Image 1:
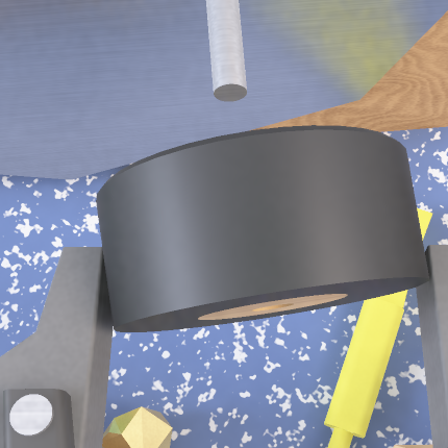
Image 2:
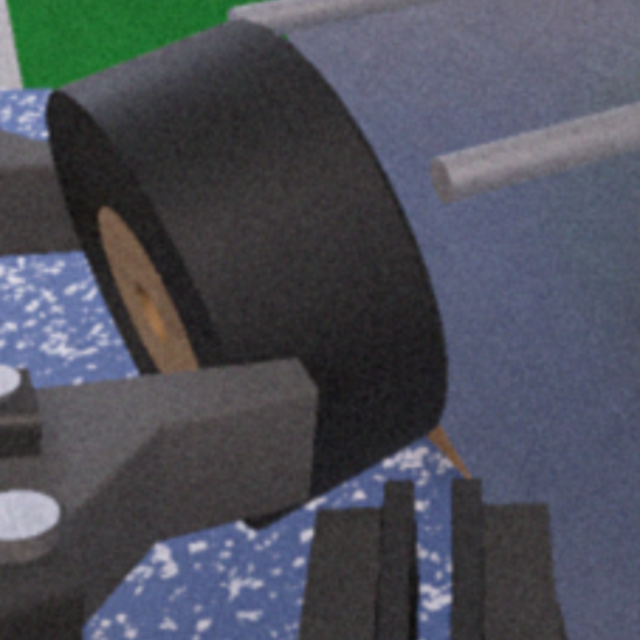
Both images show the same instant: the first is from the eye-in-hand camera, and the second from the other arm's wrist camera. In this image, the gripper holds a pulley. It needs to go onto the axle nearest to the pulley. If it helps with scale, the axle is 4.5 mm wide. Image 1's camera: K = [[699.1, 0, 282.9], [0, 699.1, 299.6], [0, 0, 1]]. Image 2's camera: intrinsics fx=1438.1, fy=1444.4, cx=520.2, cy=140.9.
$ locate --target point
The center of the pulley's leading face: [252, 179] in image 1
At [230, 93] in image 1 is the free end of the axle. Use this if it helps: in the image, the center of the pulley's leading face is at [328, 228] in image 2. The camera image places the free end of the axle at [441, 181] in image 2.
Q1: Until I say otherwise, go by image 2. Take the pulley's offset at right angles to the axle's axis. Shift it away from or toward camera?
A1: Away
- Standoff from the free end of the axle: 12.4 mm
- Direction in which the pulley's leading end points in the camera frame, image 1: [-0.16, -0.98, 0.08]
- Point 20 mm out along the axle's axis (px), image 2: [239, 237]
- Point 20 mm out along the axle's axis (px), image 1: [242, 233]
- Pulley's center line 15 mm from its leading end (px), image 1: [270, 291]
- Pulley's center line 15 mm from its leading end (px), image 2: [174, 302]
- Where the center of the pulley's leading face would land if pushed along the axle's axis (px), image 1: [244, 94]
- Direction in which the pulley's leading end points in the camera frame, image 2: [0.81, -0.39, 0.44]

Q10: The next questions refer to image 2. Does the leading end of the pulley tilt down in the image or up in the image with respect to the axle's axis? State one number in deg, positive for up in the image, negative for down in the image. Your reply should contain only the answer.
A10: +9

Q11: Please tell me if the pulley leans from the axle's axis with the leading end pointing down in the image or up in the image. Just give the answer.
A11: Up
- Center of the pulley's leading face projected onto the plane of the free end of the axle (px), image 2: [451, 193]

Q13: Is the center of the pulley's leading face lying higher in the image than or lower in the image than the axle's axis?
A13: Lower

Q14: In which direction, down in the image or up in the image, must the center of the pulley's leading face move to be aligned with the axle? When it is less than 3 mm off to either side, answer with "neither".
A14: neither

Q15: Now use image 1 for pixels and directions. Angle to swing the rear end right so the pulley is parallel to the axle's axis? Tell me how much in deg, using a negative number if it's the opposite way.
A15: -4

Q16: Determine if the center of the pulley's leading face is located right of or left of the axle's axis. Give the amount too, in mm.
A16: Right, 1.9 mm

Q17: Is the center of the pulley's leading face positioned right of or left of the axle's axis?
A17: Right
